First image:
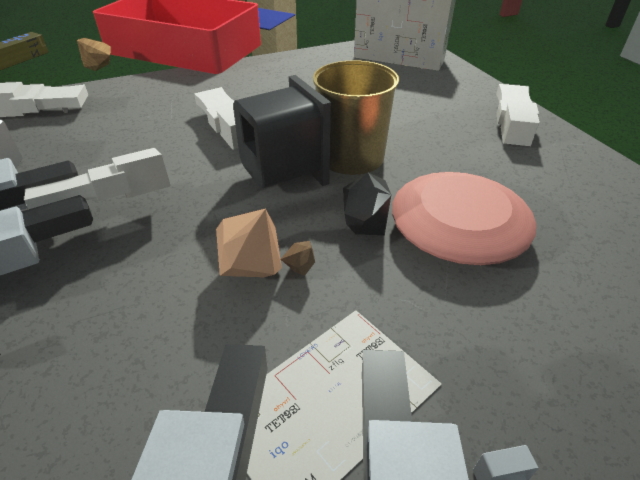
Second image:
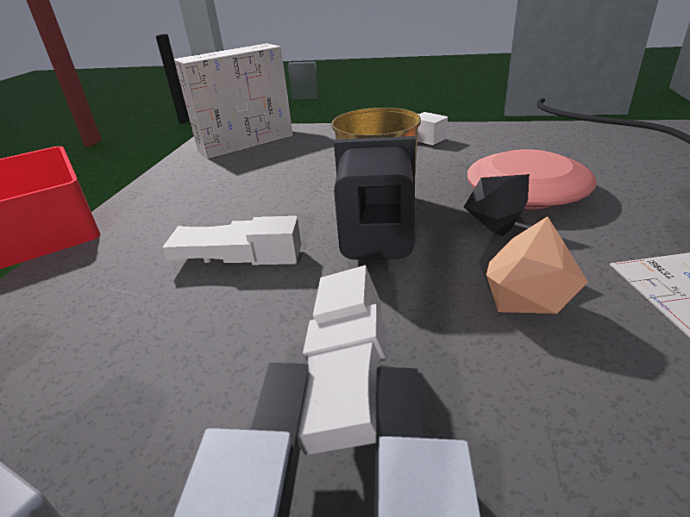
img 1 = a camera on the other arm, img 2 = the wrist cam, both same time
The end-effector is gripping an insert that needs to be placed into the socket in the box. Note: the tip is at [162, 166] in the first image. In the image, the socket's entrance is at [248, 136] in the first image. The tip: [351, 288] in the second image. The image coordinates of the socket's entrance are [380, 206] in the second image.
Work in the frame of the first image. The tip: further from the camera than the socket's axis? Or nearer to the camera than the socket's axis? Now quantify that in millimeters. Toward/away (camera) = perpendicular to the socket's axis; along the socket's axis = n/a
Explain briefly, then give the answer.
The first image: tip at [162, 166], socket at [248, 136]
The second image: tip at [351, 288], socket at [380, 206]
Let g be the gap along the axis, d the offset away from the first image's camera, and s the offset downward in the first image
s ≈ 4.0 mm
In the first image it looks 54.6 mm out along the axis: 0.96 g + 0.3 d = 54.6
In the second image it looks -11.8 mm across the axis (right is positive): -0.83 d + 0.55 s = -11.8
Solving: g = 51.6 mm, d = 16.9 mm
So: 16.9 mm further

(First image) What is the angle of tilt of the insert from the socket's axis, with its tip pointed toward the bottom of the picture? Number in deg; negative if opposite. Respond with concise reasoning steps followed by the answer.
Tip at [162, 166]
50 mm back along its center line: [74, 189]
If it were straight, that would be at [75, 191]
The difference has a component of 1.8 px toward the top of the picture
At about 1.84 px/mm, that's 1.8 / 1.84 = 1.0 mm
Its back end leans asin(1.0 / 50) = 1° that way, so its tip points toward the bottom of the picture
So: 1

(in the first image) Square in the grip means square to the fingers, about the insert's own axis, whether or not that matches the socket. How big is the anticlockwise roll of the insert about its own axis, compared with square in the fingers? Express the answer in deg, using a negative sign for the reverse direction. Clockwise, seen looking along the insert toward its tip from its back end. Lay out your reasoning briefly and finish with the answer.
Across its tip, its midline runs from [158, 151] to [167, 181]
Square in the fingers, that would run from [159, 153] to [165, 179]
So it's rolled about 20° anticlockwise
So: 20

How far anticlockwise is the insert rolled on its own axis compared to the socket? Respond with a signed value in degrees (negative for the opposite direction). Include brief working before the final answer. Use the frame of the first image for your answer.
Across its tip, its midline runs from [158, 151] to [167, 181]
Matched to the socket, that would run from [159, 153] to [166, 179]
So it's rolled about 17° anticlockwise
So: 17

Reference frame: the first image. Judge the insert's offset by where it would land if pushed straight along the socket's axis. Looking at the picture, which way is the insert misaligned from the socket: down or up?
Down

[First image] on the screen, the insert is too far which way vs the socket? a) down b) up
a

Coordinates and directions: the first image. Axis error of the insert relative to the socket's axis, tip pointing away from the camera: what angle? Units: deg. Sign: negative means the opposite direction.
1

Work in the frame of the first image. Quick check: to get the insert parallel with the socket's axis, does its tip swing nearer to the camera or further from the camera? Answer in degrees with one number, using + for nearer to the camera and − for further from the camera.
1

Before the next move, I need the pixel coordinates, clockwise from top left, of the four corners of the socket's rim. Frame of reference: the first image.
[239, 113], [253, 128], [256, 158], [243, 143]

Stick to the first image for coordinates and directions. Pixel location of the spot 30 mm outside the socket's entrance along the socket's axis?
[200, 148]

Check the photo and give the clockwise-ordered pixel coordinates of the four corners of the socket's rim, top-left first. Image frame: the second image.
[358, 187], [400, 186], [400, 223], [360, 224]

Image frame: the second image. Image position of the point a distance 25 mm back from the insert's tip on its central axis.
[347, 328]

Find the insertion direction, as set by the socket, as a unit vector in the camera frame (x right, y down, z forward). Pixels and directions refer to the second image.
[0.06, -0.56, 0.83]

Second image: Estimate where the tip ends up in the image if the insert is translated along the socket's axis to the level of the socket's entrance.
[357, 227]

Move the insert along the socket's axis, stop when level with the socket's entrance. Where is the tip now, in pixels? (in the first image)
[242, 144]

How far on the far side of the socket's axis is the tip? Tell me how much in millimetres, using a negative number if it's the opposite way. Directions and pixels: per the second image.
13.2

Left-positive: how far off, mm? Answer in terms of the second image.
11.1 mm

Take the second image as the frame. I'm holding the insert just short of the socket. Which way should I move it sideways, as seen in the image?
Right.
